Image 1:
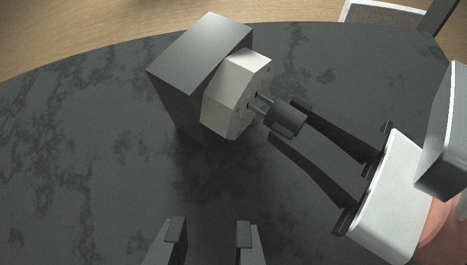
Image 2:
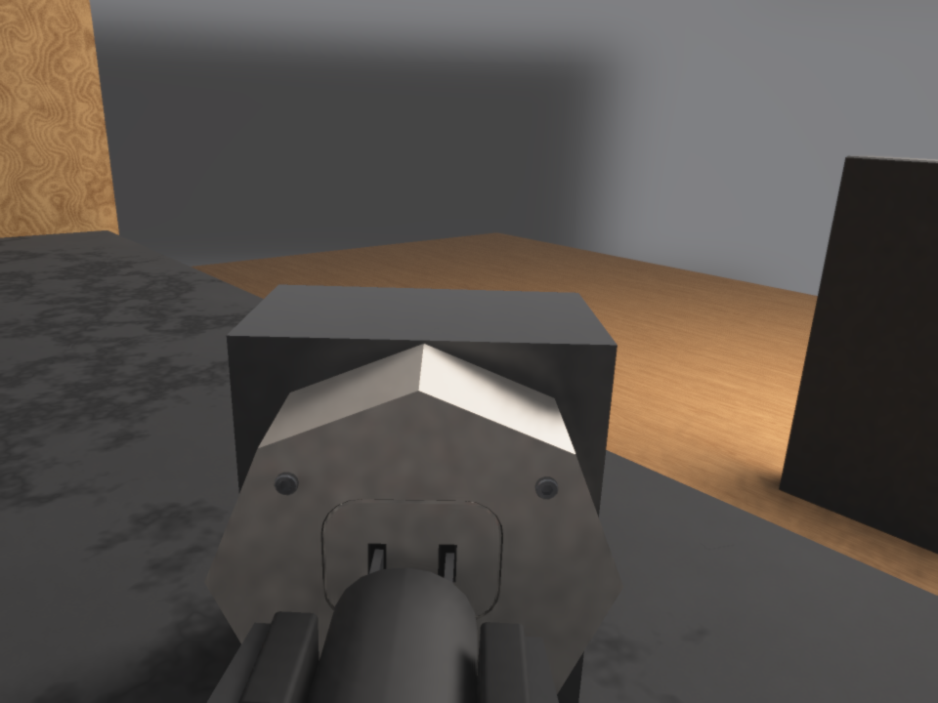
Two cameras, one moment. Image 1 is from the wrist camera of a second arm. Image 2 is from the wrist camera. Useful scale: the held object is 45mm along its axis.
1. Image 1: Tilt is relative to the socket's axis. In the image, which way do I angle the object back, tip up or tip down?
Tip down

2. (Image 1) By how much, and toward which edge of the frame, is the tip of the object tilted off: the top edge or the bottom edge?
2.2° toward the top edge
